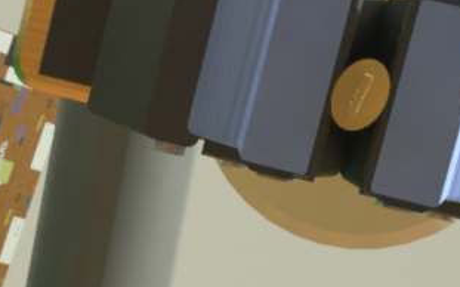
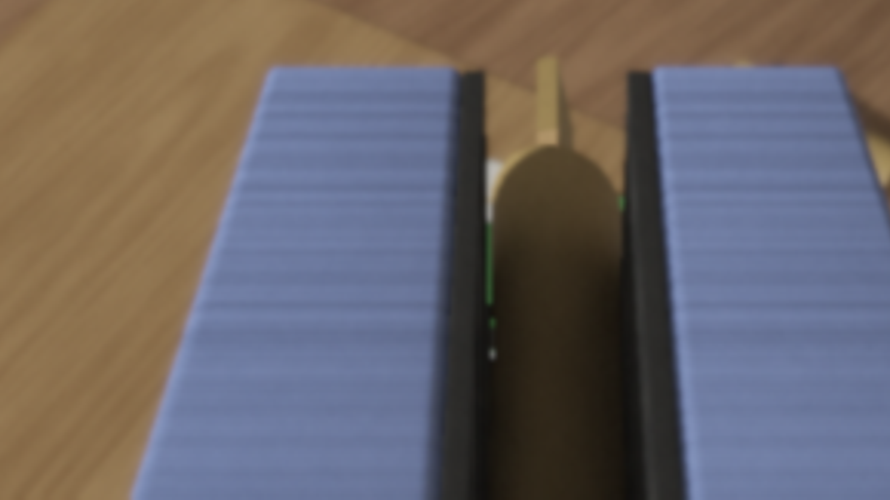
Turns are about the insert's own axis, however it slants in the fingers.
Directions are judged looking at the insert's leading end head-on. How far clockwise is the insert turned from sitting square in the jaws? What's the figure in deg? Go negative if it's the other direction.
11
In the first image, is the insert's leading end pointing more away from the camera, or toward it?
Toward
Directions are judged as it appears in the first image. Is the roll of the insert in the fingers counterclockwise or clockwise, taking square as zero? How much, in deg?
Clockwise, 11°
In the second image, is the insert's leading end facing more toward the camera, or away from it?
Away
